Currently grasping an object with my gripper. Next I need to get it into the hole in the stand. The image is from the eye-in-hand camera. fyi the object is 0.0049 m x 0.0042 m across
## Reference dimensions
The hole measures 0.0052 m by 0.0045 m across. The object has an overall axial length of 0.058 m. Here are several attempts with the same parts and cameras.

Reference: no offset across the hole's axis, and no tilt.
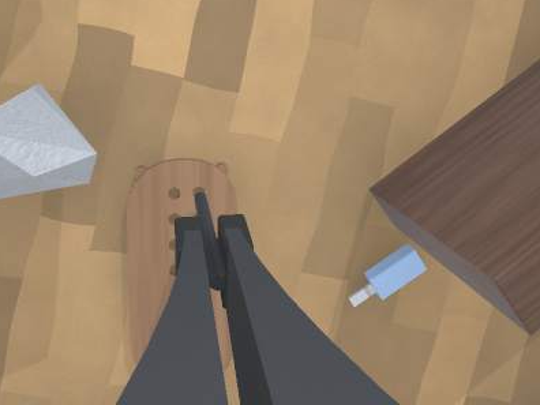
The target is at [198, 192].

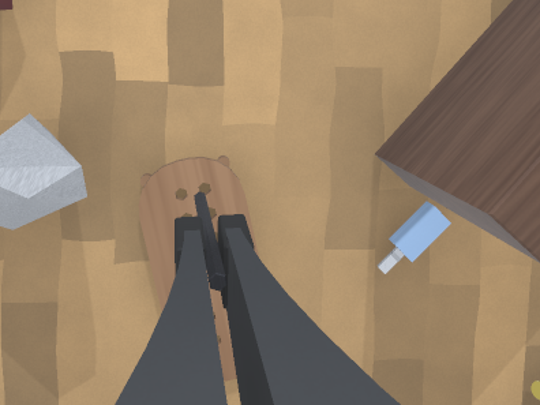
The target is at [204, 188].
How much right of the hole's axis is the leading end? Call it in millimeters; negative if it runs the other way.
-2

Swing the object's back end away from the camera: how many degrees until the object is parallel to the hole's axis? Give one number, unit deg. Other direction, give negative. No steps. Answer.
-2

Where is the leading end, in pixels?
[199, 197]

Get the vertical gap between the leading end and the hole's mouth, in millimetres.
9

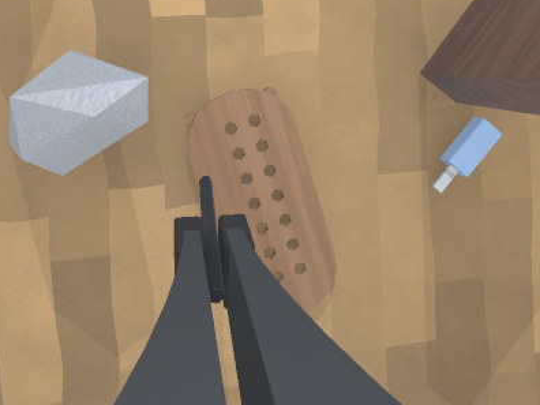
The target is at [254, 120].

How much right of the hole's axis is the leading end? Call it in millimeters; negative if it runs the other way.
-19

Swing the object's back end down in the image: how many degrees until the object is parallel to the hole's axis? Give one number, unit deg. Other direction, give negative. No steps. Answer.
-13

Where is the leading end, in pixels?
[205, 180]

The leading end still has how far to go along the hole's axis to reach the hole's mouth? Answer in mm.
Hard to tell when looking along the axis: probably 0 to 17 mm. A side view would settle it.

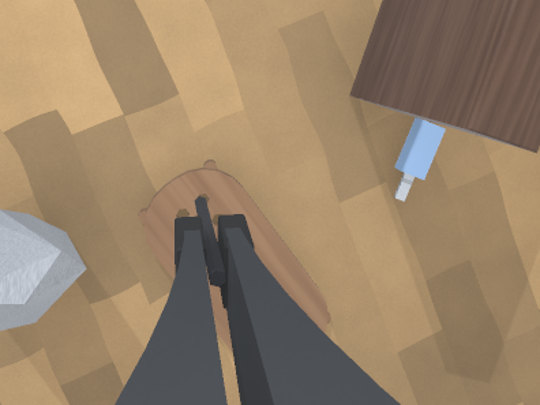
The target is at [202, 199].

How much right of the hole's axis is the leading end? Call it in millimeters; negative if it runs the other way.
-1

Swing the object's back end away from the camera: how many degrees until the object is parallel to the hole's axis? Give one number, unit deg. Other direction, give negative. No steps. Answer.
+3

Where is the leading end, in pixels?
[200, 202]

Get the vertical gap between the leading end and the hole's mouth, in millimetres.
4

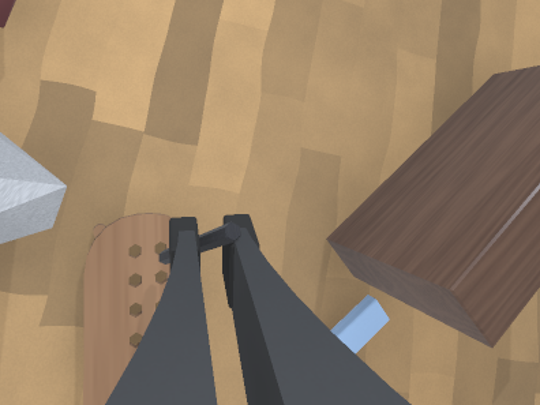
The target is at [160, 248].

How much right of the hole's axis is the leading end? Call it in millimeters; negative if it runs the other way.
0

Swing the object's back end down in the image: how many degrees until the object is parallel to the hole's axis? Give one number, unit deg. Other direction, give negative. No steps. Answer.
+18

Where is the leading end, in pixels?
[164, 257]

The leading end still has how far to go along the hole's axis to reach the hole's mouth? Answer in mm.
Hard to tell when looking along the axis: probably 4 to 22 mm. A side view would settle it.

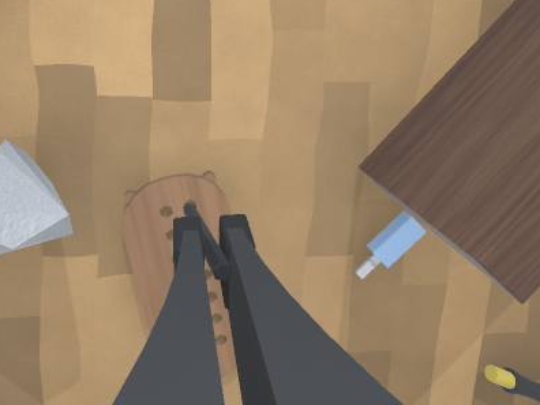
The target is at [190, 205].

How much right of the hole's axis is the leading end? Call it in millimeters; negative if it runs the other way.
-1

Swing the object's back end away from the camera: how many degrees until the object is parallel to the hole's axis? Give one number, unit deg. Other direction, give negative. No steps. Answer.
+10

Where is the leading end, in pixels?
[188, 209]

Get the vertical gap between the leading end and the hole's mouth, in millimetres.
7

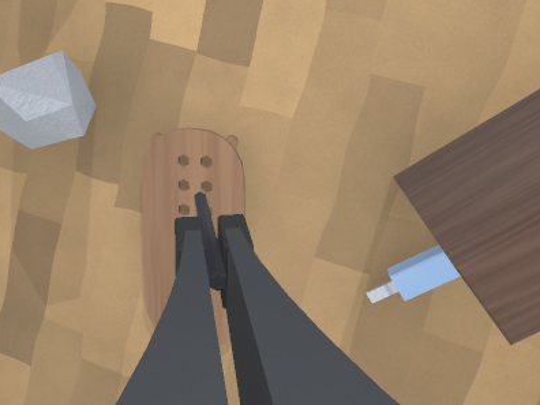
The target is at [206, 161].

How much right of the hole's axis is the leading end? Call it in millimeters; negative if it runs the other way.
0

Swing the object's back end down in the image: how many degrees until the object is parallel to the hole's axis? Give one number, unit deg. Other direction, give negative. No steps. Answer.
0

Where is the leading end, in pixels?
[199, 197]

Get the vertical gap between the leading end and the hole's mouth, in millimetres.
12

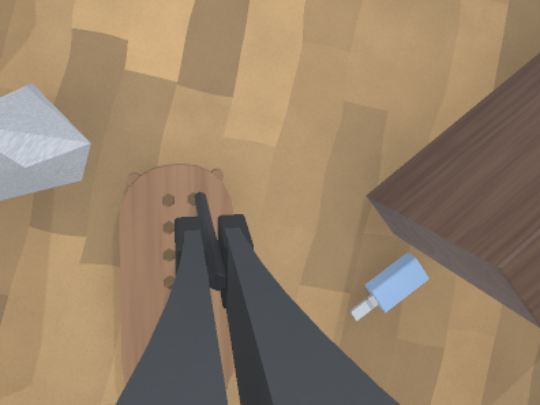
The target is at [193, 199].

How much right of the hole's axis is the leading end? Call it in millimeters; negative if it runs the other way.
+2

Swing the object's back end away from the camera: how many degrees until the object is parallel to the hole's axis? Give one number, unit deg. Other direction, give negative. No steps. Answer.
-5

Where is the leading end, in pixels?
[199, 197]

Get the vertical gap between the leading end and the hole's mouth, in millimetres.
2
